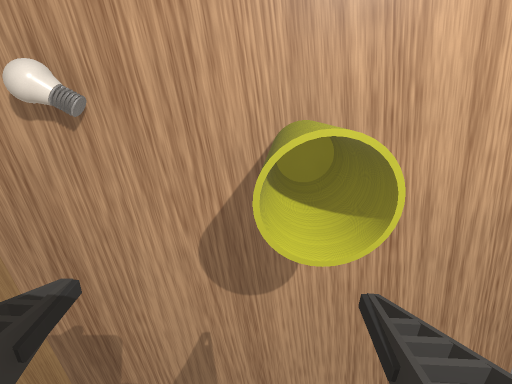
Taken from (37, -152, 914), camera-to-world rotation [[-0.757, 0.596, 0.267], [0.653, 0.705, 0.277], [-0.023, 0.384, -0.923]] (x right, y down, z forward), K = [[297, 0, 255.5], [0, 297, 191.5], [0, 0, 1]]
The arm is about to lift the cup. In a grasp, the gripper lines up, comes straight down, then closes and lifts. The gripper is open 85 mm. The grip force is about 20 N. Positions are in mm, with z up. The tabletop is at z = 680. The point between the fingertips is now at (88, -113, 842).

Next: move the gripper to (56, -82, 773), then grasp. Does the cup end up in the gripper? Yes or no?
Yes

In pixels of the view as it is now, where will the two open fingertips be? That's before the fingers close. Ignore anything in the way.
(242, 200) and (405, 208)
